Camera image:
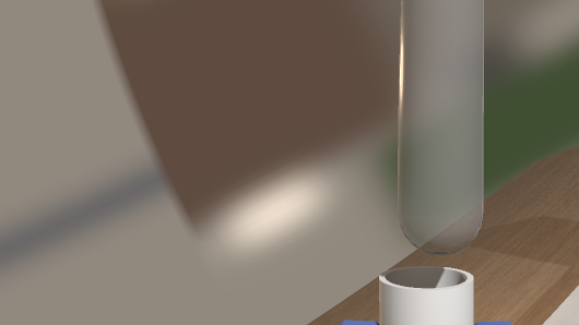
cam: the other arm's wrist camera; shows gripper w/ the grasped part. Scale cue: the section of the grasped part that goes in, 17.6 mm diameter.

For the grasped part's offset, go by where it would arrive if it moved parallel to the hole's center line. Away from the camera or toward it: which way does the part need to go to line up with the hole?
away
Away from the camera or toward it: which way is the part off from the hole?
toward
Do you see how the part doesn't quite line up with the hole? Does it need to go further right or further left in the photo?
It needs to go further left.
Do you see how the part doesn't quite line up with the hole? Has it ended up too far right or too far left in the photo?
It's ended up too far right.
